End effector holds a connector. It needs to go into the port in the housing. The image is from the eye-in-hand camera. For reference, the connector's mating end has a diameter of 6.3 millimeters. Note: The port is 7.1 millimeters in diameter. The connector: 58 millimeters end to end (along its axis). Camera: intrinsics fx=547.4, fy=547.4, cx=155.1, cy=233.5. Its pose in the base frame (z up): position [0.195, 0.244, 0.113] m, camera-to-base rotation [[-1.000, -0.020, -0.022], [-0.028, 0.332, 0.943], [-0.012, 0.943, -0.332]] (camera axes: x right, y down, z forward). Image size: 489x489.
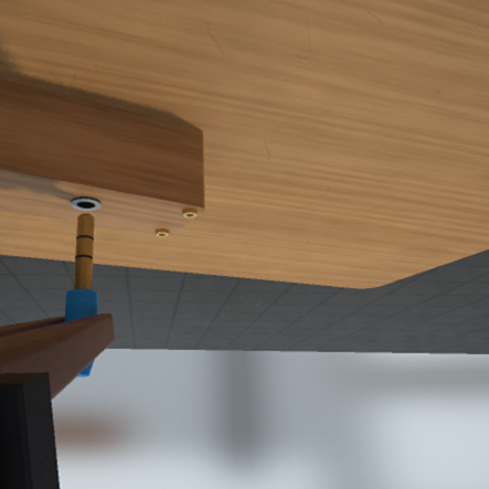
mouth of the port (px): (85, 204)
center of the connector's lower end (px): (86, 215)
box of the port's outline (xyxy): [76, 201, 95, 208]
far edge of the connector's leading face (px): (86, 218)
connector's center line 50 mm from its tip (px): (79, 350)
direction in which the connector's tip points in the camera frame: [0.00, -0.93, 0.37]
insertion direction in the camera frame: [0.01, -0.94, 0.33]
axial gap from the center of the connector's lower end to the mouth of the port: 0.0041 m
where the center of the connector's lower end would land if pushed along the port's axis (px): (86, 205)
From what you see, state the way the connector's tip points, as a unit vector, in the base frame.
[0.01, 0.04, -1.00]
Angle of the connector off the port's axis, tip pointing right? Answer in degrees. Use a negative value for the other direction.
0
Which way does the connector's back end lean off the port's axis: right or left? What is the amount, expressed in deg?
0°
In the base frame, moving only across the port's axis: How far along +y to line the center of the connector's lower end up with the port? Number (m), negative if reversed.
-0.0006
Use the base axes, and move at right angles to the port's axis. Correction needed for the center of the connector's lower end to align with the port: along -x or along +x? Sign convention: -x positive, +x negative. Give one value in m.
-0.0003
